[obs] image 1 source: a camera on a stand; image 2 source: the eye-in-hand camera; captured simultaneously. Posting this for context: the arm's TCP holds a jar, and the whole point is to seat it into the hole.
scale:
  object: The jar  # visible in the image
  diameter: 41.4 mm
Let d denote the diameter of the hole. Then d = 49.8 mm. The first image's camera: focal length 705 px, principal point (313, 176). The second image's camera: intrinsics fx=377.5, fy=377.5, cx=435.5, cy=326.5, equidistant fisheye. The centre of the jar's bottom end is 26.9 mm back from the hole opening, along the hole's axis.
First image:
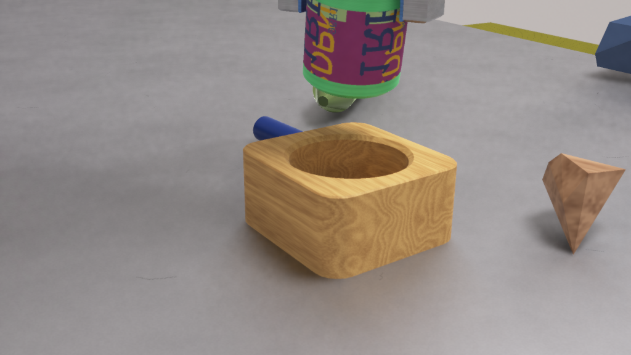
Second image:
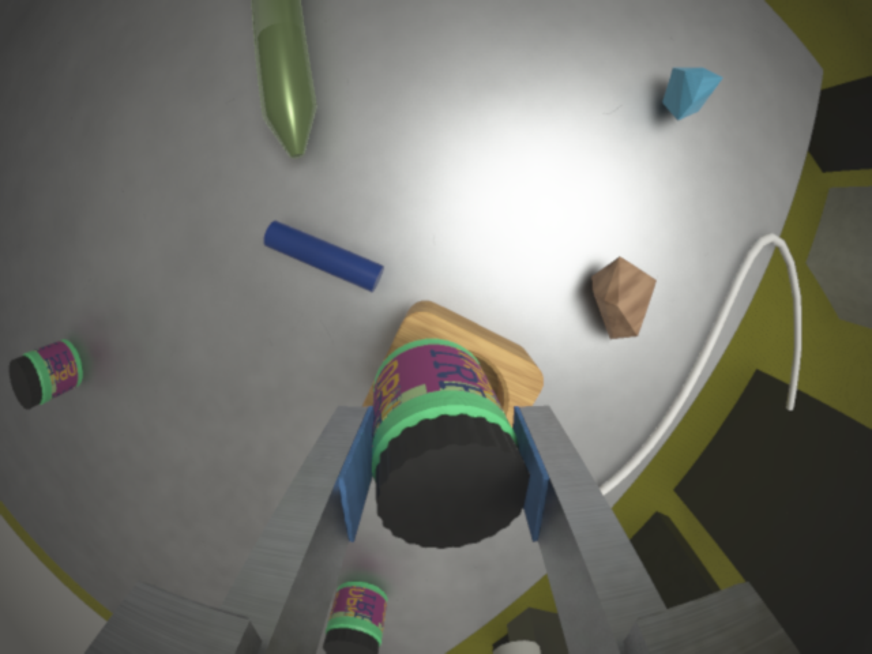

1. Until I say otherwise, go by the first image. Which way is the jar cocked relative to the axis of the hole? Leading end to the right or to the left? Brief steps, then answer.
Leading end at (350, 78)
30 mm back along its center line: (357, 11)
If it were straight, that would be at (352, 7)
The difference has a component of 4.9 px to the right
At about 2.45 px/mm, that's 4.9 / 2.45 = 2.0 mm
Its rear end leans asin(2.0 / 30) = 4° that way, so its leading end points to the left
Answer: Left

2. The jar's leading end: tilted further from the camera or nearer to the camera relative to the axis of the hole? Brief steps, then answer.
If it were straight, the jar would be seen about 76° from end-on
It's seen about 65° from end-on
Its rear end leans 76 - 65 = 11° nearer to the camera, so its leading end points further from the camera
Answer: Further

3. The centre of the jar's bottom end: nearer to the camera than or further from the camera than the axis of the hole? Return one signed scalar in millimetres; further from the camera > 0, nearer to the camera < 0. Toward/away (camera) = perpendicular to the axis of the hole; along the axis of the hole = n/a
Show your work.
The first image: leading end at (350, 78), hole at (348, 154)
The second image: leading end at (429, 387), hole at (451, 403)
Let g be the gap along the axis, d the offset away from the first image's camera, and s the offset to the right in the first image
s ≈ 0.1 mm
In the first image it looks 32.5 mm out along the axis: 0.94 g + 0.34 d = 32.5
In the second image it looks -6.7 mm out along the axis: 0.41 g - 0.84 d - 0.35 s = -6.7
Solving: g = 26.9 mm, d = 21.1 mm
Answer: 21.1
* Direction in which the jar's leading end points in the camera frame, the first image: [-0.06, 0.83, 0.55]
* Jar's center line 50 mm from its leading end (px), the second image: (450, 480)
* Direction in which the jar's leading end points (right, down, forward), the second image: [-0.13, -0.36, 0.92]
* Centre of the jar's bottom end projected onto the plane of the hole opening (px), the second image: (431, 364)
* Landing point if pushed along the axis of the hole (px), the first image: (349, 138)

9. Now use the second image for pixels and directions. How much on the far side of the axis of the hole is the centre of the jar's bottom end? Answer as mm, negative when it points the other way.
-18.9

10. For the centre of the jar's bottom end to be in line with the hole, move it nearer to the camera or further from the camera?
Further
